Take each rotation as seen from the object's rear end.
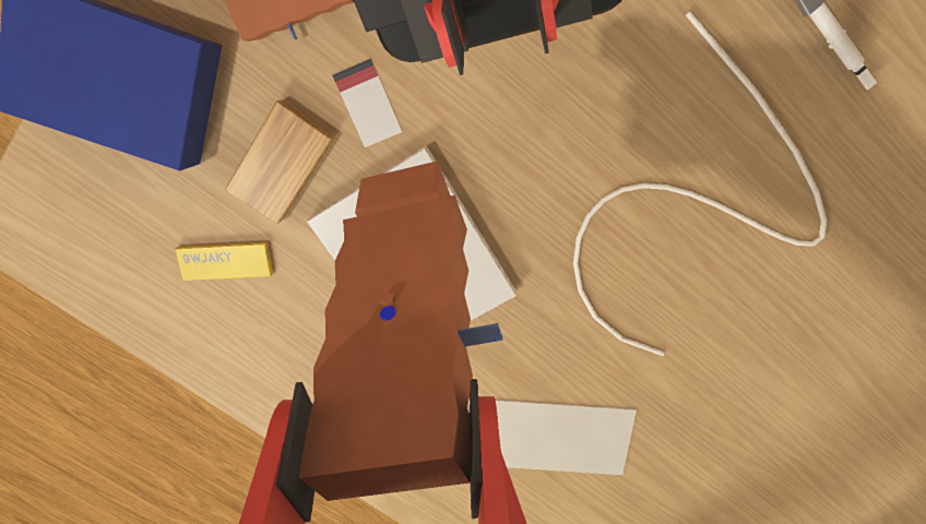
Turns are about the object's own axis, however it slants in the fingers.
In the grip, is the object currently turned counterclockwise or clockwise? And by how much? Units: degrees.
16 degrees counterclockwise
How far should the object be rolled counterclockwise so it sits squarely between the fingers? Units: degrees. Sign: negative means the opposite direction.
-16
